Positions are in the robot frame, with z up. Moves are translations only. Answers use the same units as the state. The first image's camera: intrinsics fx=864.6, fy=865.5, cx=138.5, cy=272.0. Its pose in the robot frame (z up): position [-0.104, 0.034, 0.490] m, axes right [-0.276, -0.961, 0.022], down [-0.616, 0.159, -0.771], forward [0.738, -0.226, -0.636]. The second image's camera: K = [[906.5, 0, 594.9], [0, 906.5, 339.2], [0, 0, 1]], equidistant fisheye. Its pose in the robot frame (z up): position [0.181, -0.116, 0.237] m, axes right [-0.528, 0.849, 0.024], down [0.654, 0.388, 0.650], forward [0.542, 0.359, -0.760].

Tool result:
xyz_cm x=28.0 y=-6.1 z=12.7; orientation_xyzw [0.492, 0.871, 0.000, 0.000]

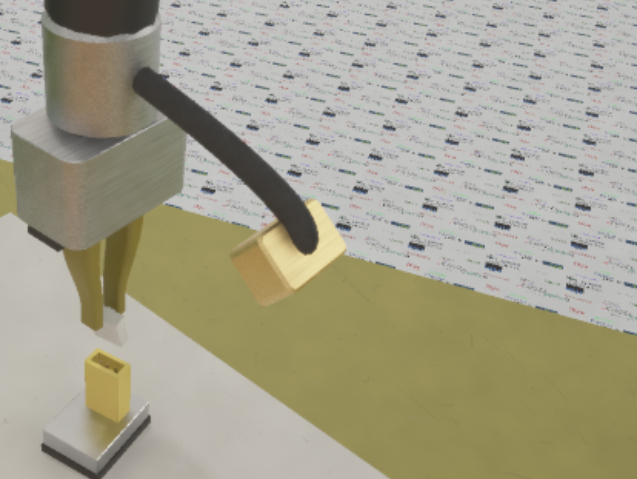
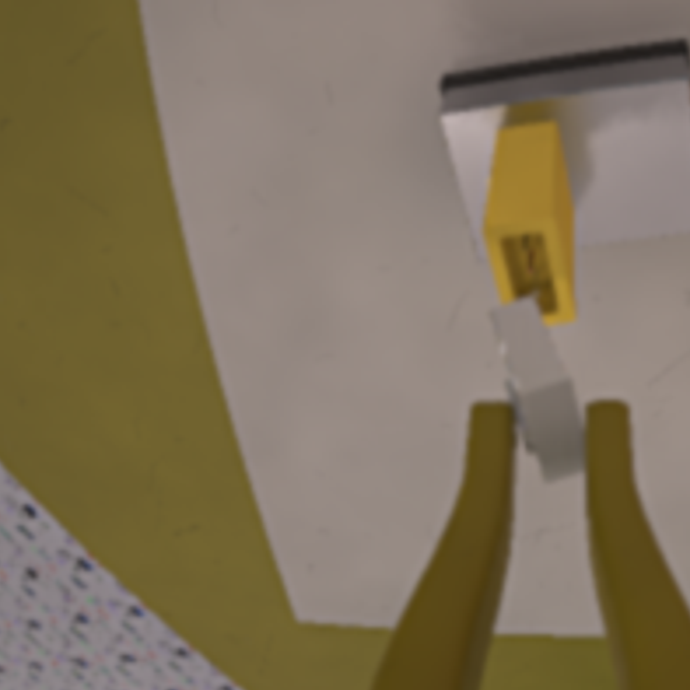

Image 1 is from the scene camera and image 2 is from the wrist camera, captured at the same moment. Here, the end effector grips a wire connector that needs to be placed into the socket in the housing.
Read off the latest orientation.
[0.492, 0.871, 0.000, 0.000]
